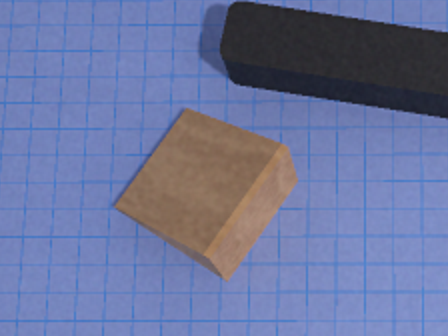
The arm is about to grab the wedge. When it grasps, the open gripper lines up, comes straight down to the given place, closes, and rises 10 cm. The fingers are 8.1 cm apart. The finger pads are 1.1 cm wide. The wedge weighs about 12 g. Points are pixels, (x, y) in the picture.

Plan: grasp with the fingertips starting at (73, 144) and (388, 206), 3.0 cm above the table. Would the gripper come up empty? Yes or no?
Yes
